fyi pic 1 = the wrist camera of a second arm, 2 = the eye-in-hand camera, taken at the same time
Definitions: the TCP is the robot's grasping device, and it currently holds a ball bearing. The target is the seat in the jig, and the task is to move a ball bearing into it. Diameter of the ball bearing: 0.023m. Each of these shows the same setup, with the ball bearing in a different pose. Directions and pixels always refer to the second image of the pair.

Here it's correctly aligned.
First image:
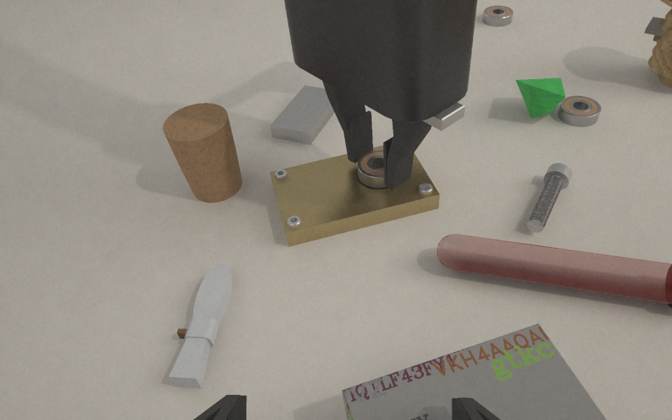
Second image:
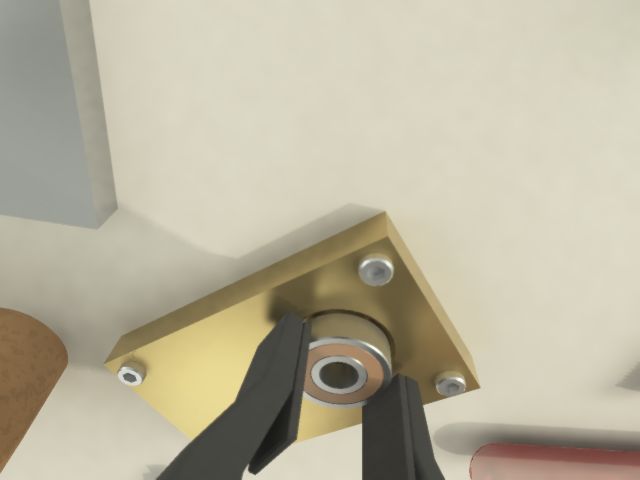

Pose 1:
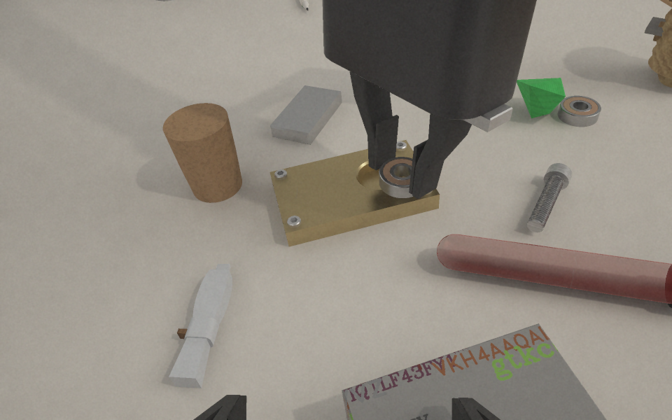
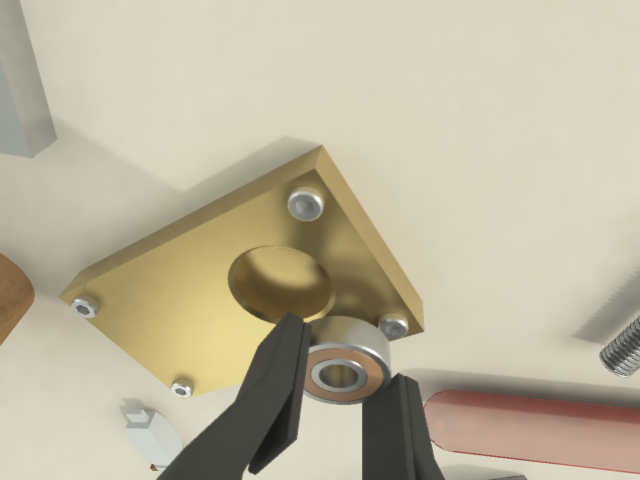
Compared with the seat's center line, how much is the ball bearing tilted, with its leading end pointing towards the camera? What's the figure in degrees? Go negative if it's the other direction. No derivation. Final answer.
0
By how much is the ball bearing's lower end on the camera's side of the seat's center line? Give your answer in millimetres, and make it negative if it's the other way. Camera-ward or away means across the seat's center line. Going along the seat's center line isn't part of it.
-9
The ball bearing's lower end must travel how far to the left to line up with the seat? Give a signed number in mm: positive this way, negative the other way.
16
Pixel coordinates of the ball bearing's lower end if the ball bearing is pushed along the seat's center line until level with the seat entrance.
(342, 328)
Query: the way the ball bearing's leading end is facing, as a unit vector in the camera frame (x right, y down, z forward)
[0.09, -0.62, 0.78]

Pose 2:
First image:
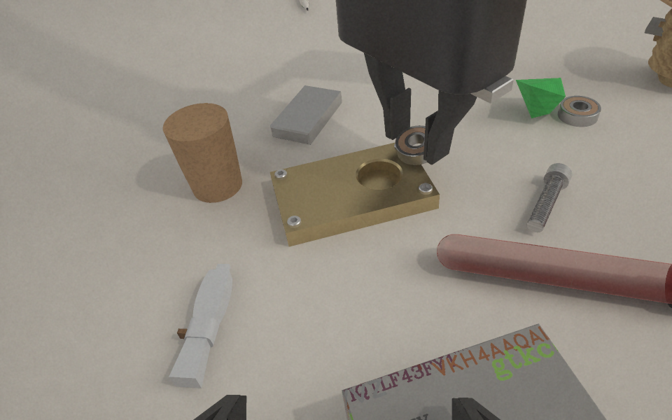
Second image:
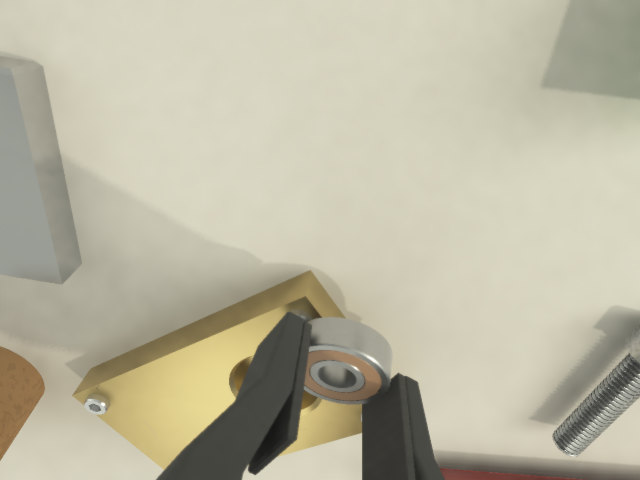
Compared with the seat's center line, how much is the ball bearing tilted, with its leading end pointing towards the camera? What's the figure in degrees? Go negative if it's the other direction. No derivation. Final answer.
10
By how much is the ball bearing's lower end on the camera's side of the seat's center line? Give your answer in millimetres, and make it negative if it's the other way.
21
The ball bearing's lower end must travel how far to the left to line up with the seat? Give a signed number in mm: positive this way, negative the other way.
15
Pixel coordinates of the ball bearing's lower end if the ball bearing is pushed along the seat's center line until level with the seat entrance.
(343, 338)
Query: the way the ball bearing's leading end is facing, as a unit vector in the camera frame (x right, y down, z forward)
[0.22, -0.65, 0.73]

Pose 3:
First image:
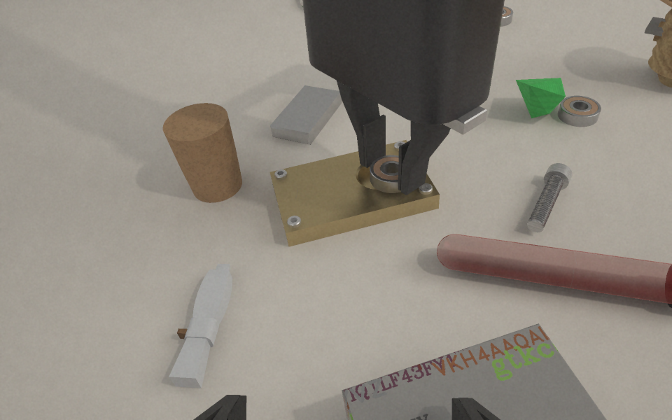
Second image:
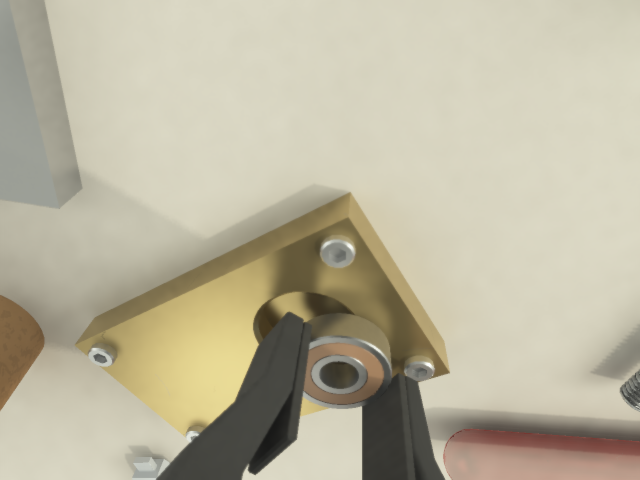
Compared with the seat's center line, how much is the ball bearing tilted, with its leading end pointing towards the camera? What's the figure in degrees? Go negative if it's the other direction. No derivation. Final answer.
-3
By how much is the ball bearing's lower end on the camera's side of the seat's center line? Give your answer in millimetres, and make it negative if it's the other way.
-3
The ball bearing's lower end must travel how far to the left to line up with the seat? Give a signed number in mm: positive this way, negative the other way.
8
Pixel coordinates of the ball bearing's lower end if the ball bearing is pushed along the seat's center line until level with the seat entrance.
(340, 347)
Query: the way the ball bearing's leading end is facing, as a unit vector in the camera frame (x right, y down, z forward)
[0.07, -0.52, 0.85]

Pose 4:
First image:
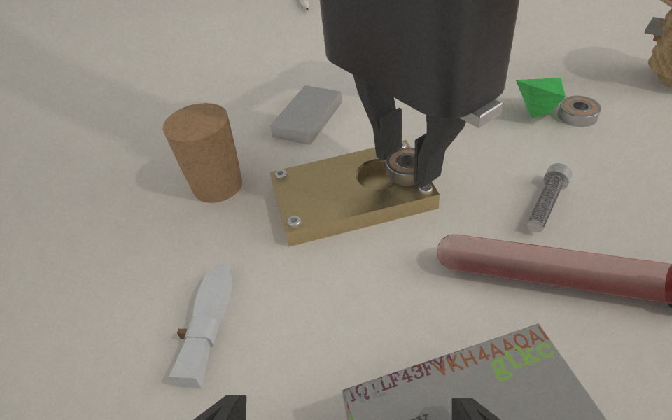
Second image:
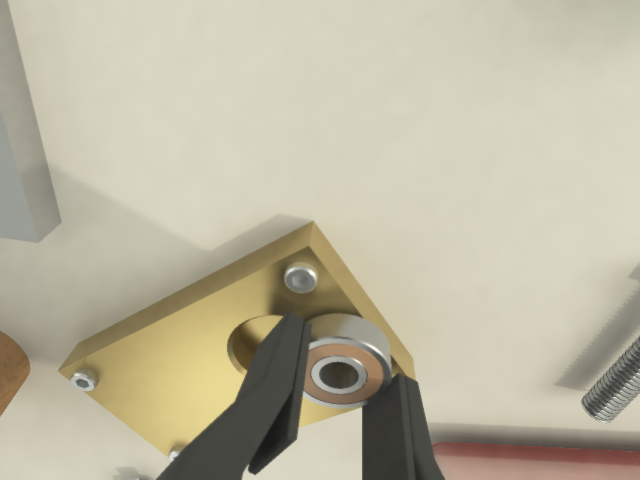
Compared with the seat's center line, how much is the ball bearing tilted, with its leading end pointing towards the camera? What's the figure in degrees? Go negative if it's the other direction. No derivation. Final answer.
0
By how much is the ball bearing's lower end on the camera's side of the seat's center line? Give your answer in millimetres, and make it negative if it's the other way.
5
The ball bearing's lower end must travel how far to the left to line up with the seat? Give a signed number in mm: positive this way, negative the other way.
14
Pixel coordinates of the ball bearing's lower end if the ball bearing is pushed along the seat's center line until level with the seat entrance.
(340, 347)
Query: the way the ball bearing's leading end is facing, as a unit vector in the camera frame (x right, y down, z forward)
[0.08, -0.54, 0.84]
